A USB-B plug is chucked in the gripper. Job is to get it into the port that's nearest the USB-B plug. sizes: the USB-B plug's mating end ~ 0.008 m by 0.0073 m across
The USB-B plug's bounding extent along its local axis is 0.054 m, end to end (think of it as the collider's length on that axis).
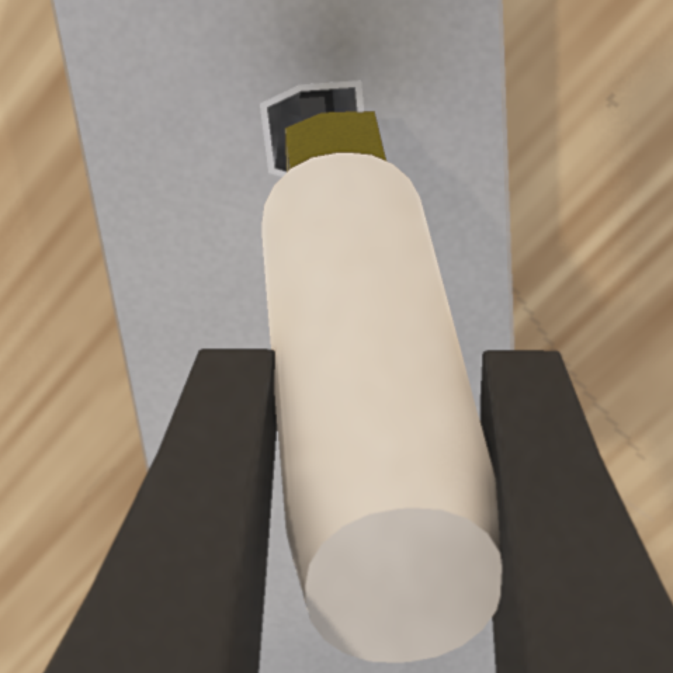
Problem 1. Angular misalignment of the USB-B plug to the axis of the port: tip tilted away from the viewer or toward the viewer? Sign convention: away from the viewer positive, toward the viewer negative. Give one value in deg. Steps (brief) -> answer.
If it were straight, the USB-B plug would be seen about 27° from end-on
It's seen about 26° from end-on
Its tail end leans 27 - 26 = 1° toward the viewer, so its tip points away from the viewer
So: 1

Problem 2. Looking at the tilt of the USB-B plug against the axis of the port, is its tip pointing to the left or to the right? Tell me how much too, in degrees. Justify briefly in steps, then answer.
Tip at (330, 156)
50 mm back along its center line: (397, 546)
If it were straight, that would be at (304, 559)
The difference has a component of 90.8 px to the right
At about 17.86 px/mm, that's 90.8 / 17.86 = 5.1 mm
Its tail end leans asin(5.1 / 50) = 6° that way, so its tip points to the left
So: Left, 6°

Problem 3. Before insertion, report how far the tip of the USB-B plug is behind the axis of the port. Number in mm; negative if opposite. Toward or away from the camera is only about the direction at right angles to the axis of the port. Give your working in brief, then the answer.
Tip at (330, 156), port at (315, 134)
Gap along the axis ≈ 9.1 mm
Pushed straight in, it lands at (333, 109)
Its miss has a component of 27.3 px toward the viewer
Scale that way ≈ 10.4 px/mm
Offset = 27.3 / 10.4 = 2.6 mm
So: -2.6

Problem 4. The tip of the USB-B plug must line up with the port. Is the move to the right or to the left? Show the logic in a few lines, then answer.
Tip at (330, 156), port at (315, 134)
Gap along the axis ≈ 9.1 mm
Pushed straight in, it lands at (333, 109)
Its miss has a component of 16.5 px to the right
Scale that way ≈ 11.39 px/mm
Offset = 16.5 / 11.39 = 1.4 mm
So: Left

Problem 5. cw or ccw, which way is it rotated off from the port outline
cw

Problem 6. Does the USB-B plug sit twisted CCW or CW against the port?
It sits twisted 5° CW.

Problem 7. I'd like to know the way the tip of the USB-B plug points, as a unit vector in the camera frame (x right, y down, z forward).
[-0.09, -0.55, 0.83]

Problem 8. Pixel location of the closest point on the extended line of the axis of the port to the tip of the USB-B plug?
(310, 183)
